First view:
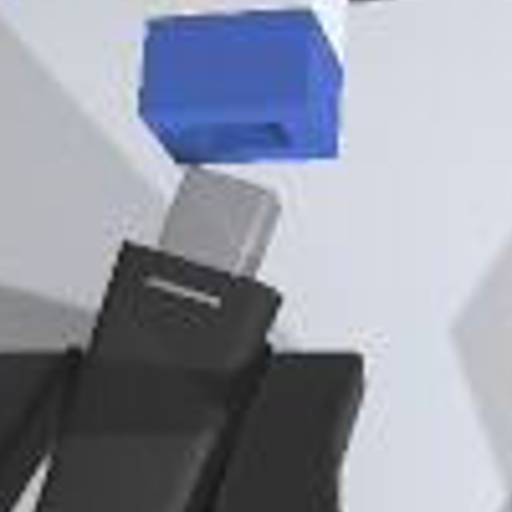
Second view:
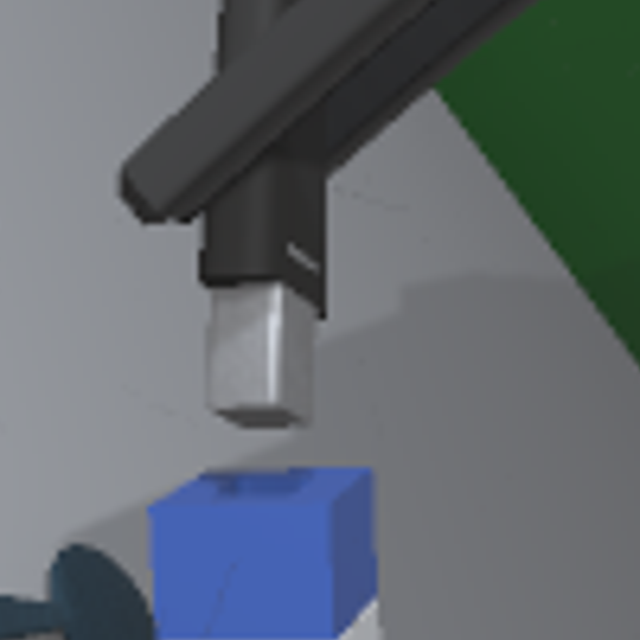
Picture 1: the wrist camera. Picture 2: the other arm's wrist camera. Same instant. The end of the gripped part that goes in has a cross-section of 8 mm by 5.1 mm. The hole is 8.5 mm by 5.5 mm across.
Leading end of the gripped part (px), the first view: (235, 185)
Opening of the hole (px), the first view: (239, 136)
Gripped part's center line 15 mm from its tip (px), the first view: (172, 348)
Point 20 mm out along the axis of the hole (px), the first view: (223, 359)
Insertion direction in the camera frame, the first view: [0.00, -0.96, 0.27]
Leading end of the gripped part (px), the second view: (260, 417)
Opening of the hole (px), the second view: (264, 486)
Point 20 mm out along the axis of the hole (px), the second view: (252, 182)
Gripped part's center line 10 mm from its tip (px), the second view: (265, 269)
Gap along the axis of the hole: 4.6 mm
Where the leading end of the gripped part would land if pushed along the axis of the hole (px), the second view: (263, 486)
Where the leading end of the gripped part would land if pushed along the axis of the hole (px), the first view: (239, 136)
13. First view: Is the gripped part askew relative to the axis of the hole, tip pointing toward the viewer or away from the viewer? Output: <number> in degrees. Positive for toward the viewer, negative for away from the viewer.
6
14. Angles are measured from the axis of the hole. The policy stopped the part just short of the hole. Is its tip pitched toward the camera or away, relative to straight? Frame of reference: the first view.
Its tip is pitched toward the camera.
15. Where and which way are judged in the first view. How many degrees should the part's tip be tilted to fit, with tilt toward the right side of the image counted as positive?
-17°
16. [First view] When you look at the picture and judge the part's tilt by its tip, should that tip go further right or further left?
The tip should go further left.
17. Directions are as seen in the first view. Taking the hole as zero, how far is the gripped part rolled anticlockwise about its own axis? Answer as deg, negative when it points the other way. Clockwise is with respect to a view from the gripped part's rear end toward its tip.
-5
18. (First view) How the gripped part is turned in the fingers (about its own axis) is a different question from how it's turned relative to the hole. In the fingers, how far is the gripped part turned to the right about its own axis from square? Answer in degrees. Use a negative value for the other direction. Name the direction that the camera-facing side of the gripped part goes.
0
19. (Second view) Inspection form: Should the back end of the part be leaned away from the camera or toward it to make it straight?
The back end should be leaned 18° toward the camera.
